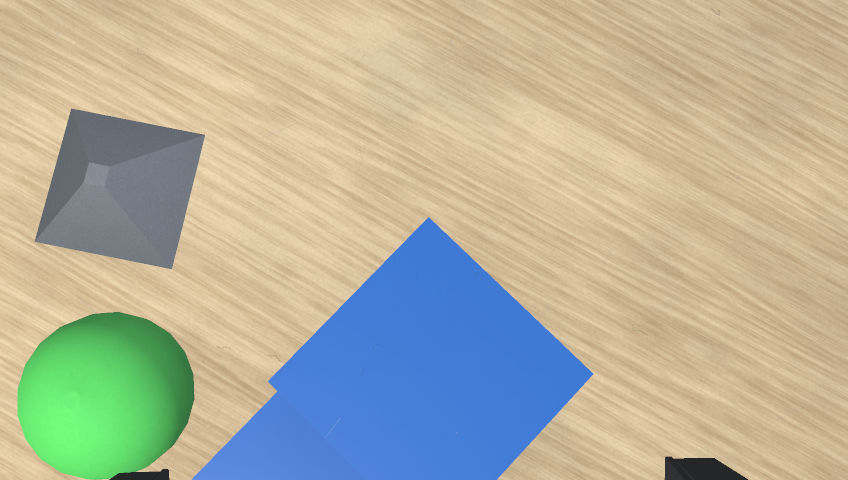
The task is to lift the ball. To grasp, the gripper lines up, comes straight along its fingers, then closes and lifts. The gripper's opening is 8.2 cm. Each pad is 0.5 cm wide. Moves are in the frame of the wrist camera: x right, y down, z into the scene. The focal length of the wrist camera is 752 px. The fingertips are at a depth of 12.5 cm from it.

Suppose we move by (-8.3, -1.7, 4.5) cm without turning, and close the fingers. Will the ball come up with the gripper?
No

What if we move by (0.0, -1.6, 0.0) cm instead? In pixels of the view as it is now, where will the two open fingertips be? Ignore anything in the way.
(170, 384) and (664, 373)
